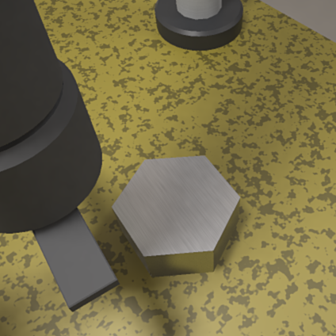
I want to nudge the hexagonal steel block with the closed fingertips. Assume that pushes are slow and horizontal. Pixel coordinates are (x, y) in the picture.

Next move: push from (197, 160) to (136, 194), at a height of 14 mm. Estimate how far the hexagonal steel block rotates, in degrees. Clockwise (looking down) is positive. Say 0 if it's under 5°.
-24
